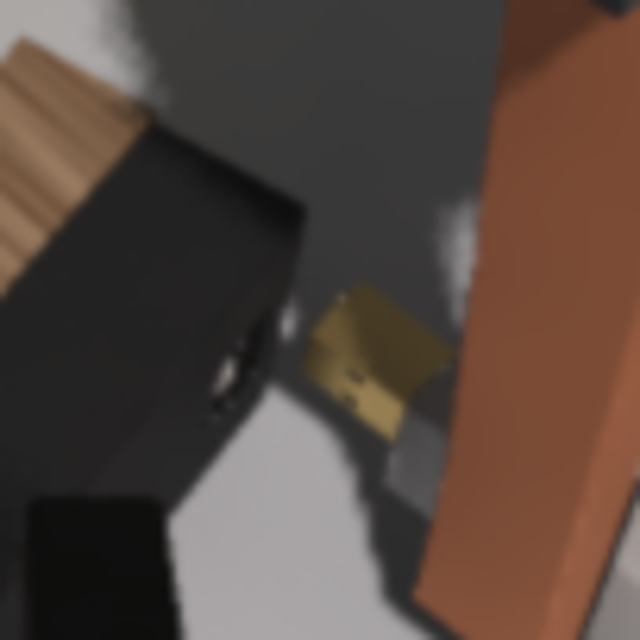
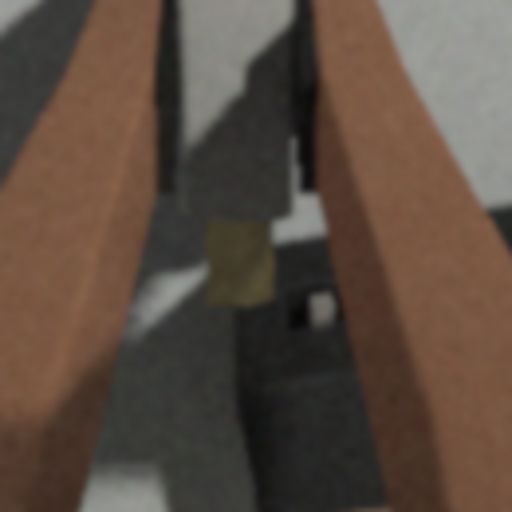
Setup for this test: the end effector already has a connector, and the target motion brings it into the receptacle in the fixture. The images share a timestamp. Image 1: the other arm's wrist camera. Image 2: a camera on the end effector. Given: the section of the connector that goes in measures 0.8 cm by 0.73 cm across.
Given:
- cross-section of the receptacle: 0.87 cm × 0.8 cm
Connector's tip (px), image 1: (329, 328)
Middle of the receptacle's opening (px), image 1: (235, 372)
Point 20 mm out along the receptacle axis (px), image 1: (426, 482)
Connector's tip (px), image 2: (240, 287)
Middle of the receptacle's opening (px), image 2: (321, 304)
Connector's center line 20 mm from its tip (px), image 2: (237, 124)
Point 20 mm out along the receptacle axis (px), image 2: (290, 147)
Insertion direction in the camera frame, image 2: [0.18, 0.93, 0.33]
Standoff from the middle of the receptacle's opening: 4.8 mm
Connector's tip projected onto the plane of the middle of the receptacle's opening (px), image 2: (248, 324)
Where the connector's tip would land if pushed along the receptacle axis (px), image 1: (284, 303)
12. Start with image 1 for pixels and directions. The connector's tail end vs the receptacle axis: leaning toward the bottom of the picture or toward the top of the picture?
Down
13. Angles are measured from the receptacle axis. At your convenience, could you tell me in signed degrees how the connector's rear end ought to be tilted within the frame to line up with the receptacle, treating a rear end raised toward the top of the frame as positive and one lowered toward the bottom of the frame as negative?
+8°
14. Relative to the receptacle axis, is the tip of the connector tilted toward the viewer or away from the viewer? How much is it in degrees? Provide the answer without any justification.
6 degrees away
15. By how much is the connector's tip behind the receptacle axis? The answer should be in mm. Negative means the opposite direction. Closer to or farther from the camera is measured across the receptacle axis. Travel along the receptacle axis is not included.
3.4
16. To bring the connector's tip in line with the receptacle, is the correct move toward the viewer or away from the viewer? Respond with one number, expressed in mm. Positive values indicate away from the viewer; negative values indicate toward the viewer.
-3.4
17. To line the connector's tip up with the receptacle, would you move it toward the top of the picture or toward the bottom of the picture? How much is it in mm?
7.7 mm down
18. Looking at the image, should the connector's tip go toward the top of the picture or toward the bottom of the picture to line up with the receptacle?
Down
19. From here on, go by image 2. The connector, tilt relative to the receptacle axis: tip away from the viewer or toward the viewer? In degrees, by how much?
1 degree away
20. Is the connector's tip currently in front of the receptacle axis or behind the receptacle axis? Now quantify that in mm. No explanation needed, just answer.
1.0 mm in front
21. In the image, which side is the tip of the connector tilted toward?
Left
